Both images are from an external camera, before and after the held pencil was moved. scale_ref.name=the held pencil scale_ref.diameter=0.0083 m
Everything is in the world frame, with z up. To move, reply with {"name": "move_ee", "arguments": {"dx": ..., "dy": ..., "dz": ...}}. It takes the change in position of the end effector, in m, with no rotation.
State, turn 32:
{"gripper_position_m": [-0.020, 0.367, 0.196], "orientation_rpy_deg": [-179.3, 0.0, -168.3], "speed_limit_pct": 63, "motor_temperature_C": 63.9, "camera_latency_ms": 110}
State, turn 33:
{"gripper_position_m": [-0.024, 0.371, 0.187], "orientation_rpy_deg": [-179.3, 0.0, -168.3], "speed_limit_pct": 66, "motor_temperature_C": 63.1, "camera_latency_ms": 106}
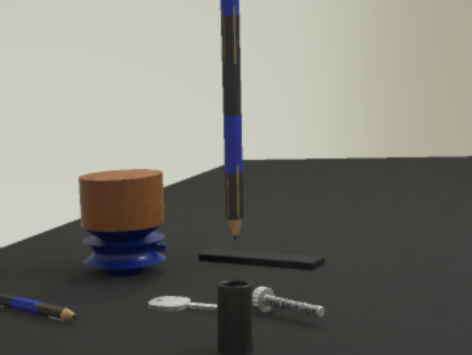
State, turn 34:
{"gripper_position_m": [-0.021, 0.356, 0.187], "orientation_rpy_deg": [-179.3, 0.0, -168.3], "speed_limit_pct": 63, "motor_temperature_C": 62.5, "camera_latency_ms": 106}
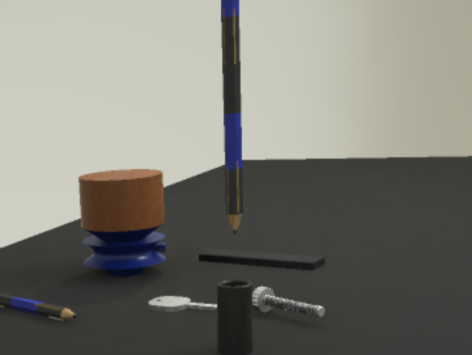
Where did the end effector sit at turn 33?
[-0.024, 0.371, 0.187]
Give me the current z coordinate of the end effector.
0.187
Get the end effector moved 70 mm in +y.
{"name": "move_ee", "arguments": {"dx": 0.000, "dy": 0.070, "dz": 0.000}}
